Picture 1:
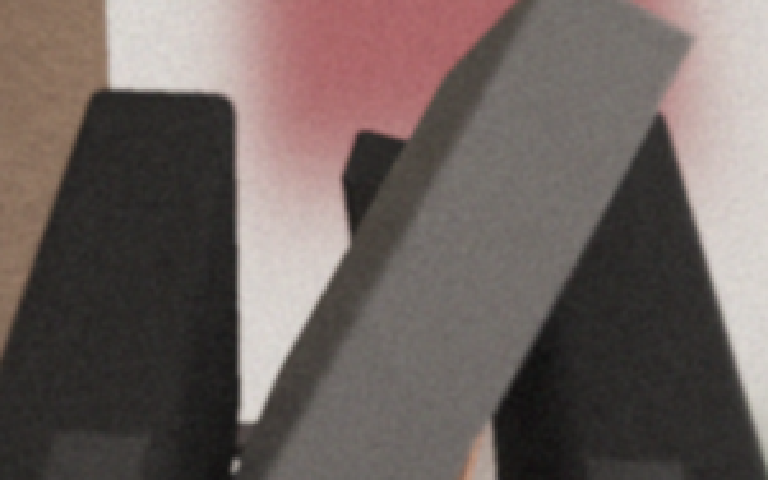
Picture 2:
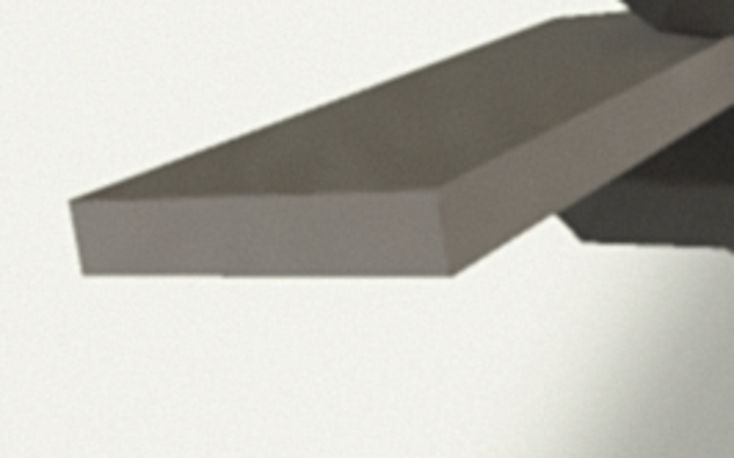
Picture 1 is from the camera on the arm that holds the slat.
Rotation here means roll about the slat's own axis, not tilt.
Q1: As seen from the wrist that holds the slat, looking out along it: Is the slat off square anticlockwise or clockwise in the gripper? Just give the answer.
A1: Clockwise

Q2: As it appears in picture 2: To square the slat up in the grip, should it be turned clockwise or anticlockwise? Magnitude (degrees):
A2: Clockwise, 28 degrees

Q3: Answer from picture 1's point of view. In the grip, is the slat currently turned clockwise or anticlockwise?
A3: Clockwise
